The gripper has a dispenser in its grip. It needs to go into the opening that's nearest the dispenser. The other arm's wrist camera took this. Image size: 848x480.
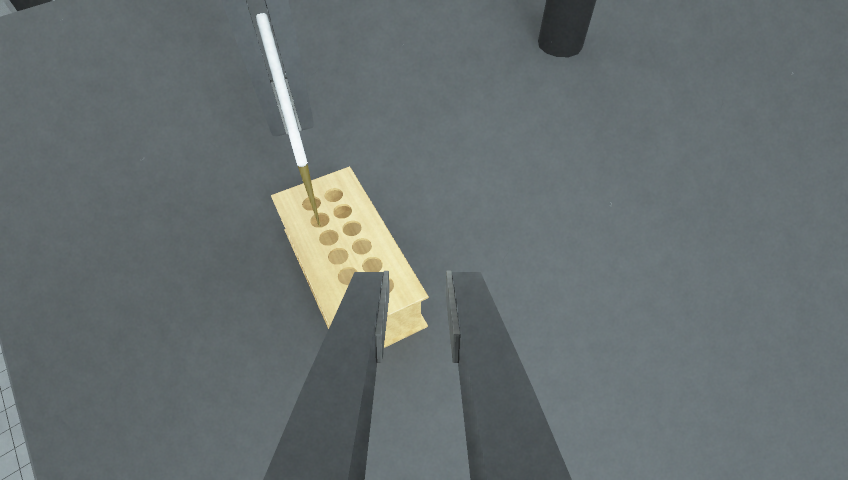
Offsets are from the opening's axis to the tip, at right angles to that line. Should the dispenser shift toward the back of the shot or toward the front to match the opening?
Toward the front

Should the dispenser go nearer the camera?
Yes

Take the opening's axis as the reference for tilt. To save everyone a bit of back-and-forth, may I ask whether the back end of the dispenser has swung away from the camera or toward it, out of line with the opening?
Away

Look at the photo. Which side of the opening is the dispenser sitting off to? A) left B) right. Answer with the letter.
A
